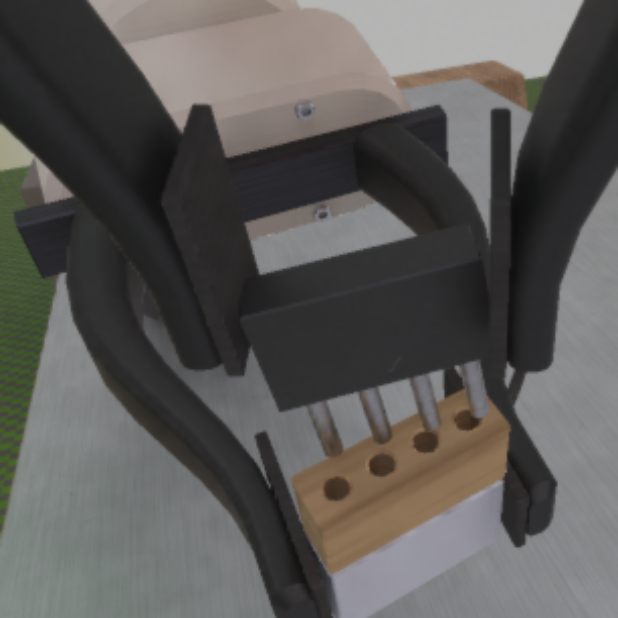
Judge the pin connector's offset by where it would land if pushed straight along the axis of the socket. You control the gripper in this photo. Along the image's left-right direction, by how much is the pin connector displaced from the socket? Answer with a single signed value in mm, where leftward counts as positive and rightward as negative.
-1 mm

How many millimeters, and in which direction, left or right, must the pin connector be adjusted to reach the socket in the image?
1 mm, left

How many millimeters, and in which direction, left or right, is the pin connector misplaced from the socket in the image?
1 mm, right

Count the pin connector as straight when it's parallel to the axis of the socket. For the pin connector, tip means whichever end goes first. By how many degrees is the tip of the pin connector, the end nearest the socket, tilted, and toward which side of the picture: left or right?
9.4° to the right

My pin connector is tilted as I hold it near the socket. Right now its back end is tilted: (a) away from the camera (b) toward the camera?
a

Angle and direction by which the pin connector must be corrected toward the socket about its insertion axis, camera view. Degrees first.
20.1° counterclockwise

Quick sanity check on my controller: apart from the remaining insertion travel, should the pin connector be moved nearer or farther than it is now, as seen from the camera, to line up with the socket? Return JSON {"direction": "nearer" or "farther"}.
{"direction": "nearer"}

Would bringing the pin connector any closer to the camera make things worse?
No

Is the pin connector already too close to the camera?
No

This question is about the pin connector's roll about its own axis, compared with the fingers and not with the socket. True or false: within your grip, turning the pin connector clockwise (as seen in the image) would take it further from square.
False

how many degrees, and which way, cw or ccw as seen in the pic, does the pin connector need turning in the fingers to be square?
13.1° cw

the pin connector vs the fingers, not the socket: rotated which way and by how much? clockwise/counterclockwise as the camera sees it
counterclockwise, 13.1°
